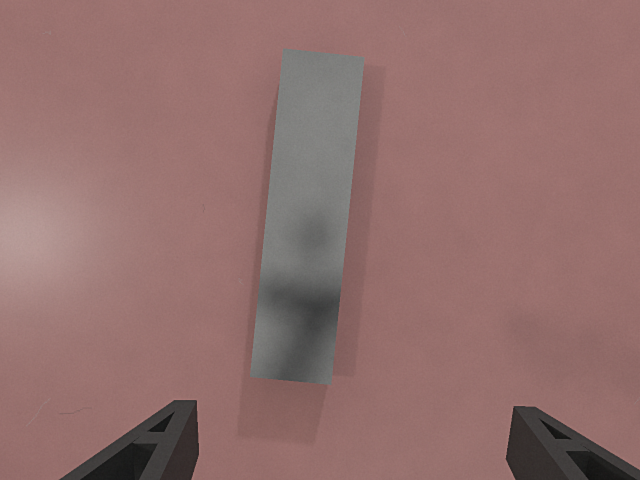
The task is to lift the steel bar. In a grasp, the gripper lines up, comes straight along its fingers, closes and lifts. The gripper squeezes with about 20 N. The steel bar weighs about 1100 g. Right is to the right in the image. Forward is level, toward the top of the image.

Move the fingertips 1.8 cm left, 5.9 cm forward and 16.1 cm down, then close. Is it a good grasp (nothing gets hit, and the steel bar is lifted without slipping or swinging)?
Yes

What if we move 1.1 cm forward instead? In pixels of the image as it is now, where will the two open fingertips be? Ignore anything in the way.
(197, 378) and (509, 384)

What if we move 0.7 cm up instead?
(189, 441) and (523, 447)

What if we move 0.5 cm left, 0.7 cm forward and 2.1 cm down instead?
(199, 369) and (460, 374)

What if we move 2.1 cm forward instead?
(197, 333) and (509, 340)

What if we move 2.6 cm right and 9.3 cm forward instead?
(316, 6) and (628, 15)

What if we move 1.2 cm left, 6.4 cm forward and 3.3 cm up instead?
(63, 90) and (518, 102)

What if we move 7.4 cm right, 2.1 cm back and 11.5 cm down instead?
(419, 375) and (569, 378)
